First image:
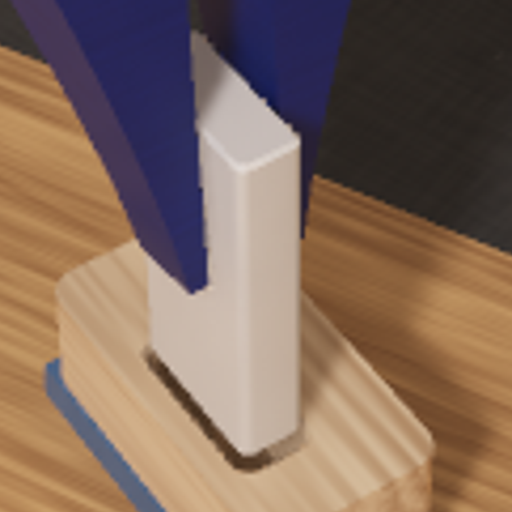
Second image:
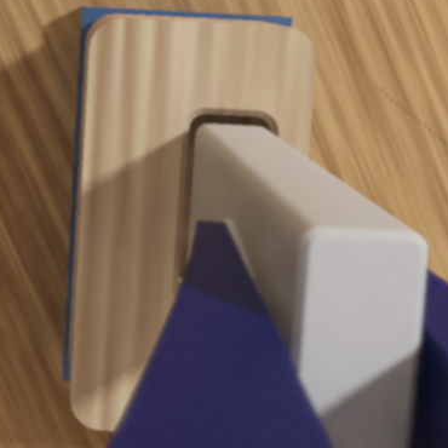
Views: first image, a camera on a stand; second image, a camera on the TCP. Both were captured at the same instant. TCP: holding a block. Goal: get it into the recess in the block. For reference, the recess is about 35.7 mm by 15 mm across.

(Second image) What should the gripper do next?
It's lined up and straight, so guide it straight in.
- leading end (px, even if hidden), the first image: [224, 386]
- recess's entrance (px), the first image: [225, 393]
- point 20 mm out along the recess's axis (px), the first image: [224, 324]
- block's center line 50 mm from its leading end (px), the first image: [219, 206]
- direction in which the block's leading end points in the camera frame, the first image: [-0.01, 0.71, 0.70]
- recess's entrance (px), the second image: [225, 211]
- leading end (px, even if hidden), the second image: [226, 216]
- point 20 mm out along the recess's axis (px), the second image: [245, 239]
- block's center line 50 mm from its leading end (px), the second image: [291, 305]
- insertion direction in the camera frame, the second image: [0.01, -0.10, 0.99]
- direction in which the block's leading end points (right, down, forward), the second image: [0.00, -0.10, 0.99]
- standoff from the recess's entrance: 1.4 mm
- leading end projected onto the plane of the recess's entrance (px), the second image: [224, 214]
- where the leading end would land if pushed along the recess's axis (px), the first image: [224, 391]
